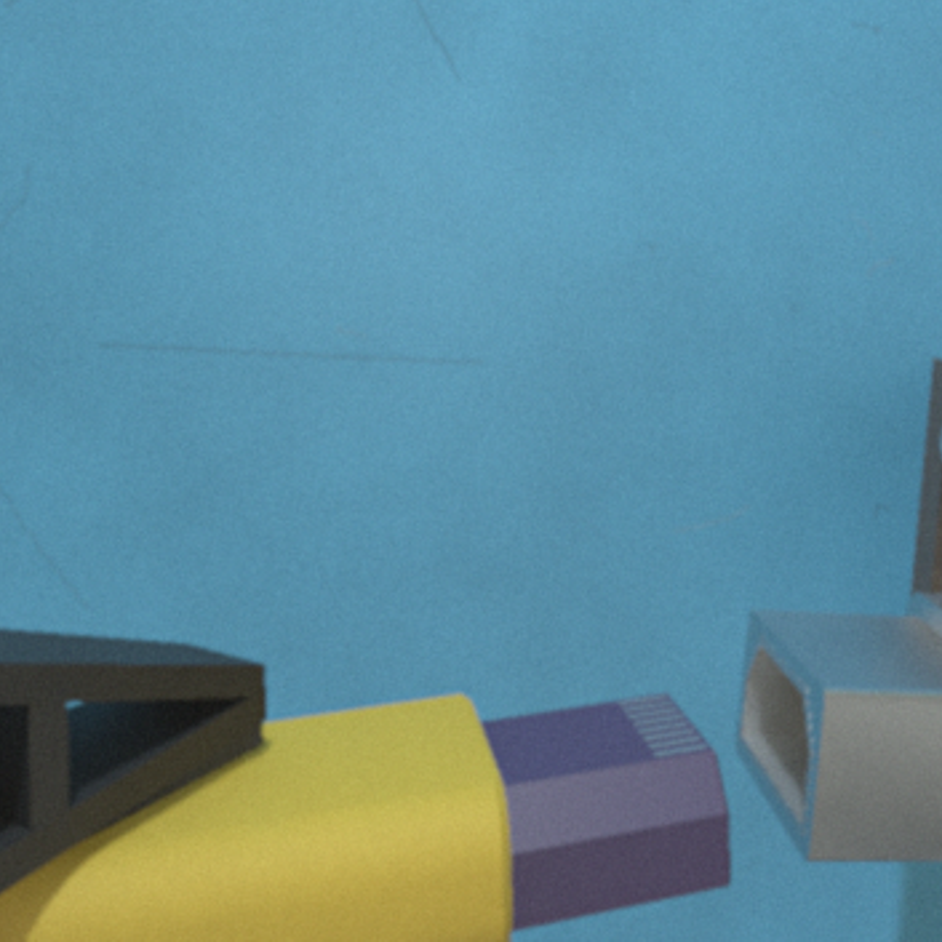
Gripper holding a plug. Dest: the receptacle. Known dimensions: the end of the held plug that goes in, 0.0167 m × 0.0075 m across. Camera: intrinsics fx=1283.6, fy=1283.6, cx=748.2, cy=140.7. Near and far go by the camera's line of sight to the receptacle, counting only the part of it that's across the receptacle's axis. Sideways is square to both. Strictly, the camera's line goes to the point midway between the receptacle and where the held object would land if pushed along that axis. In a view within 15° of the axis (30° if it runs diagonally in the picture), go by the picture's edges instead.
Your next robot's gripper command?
Tilt the plug's back end 10 degrees toward the top of the picture, pivoting on its tip. Shift the plug 3.6 mm toward the top of the picture and 7.6 mm further from the camera. Then slide it straight in.
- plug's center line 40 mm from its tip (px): [53, 888]
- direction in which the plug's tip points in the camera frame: [0.94, -0.01, 0.33]
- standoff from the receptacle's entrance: 8.4 mm
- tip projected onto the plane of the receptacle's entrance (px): [806, 776]
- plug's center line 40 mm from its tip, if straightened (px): [72, 764]
